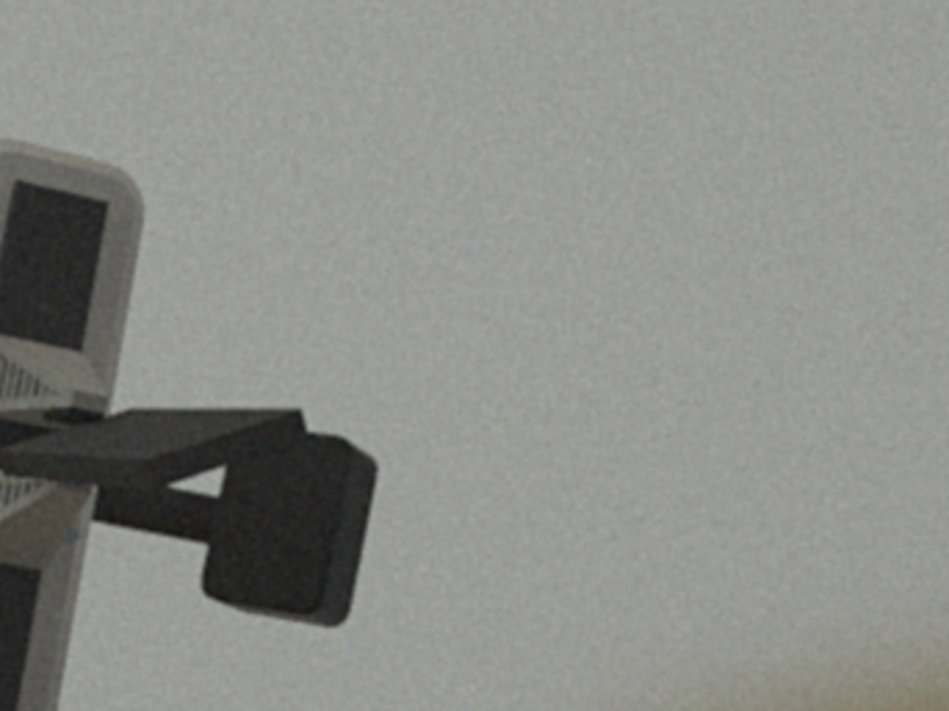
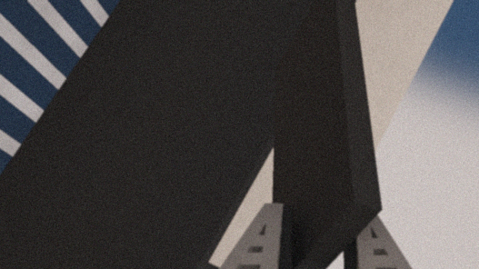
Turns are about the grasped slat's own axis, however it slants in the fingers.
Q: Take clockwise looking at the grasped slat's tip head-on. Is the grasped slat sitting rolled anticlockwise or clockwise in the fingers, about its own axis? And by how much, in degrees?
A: anticlockwise, 28°
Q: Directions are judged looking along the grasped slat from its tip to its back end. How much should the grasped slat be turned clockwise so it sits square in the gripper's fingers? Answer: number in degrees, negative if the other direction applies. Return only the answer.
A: +28
